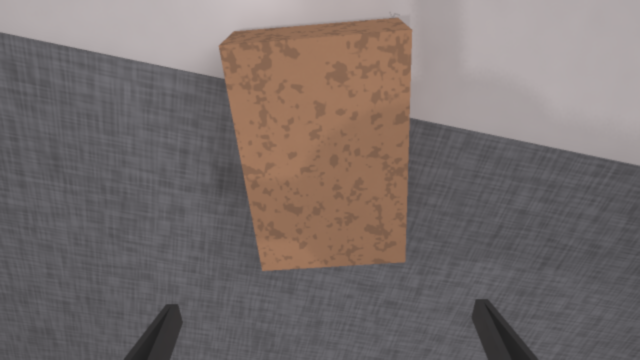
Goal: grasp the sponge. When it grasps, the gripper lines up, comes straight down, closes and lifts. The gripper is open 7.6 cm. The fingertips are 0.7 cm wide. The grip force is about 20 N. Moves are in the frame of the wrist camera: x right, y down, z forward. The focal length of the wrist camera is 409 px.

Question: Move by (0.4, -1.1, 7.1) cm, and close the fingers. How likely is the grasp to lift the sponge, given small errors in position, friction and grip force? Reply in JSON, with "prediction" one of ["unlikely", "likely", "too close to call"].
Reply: {"prediction": "likely"}

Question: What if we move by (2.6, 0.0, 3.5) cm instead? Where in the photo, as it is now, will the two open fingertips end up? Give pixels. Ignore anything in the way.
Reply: (289, 280) and (510, 276)

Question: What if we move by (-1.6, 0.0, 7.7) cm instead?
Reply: (203, 257) and (372, 254)

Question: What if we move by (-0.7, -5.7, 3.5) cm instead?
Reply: (195, 116) and (416, 112)
